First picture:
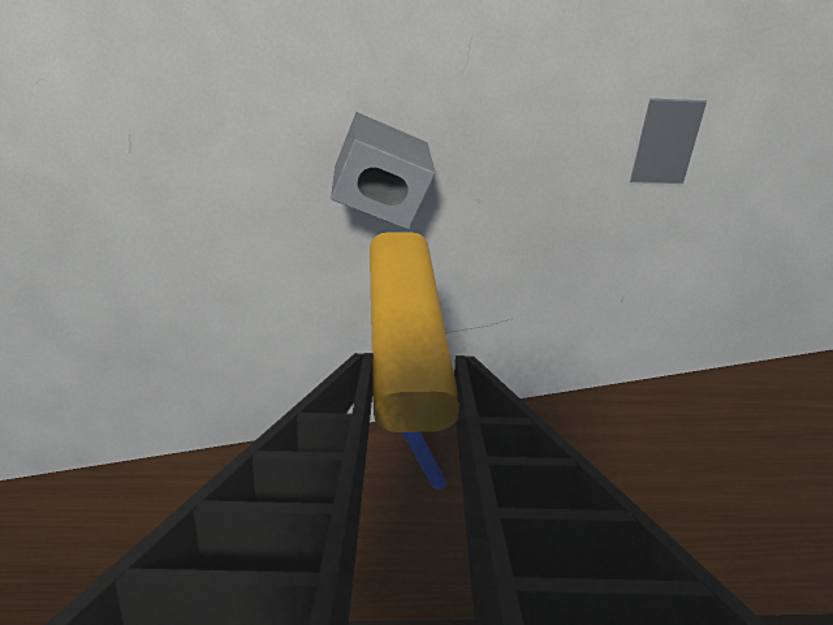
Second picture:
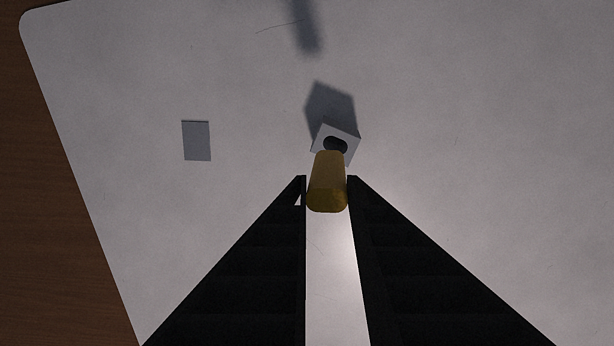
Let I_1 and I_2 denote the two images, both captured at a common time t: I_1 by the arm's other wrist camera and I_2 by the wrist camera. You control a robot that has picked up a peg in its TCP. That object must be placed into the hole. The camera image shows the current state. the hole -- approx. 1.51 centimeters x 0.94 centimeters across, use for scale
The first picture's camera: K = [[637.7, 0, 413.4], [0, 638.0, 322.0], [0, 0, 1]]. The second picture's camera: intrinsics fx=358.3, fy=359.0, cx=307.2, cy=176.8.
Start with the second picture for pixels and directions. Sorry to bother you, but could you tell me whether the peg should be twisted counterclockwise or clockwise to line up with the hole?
Clockwise
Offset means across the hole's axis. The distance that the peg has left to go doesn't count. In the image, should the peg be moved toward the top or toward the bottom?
Bottom
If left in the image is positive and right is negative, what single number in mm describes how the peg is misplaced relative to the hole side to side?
+3.1 mm
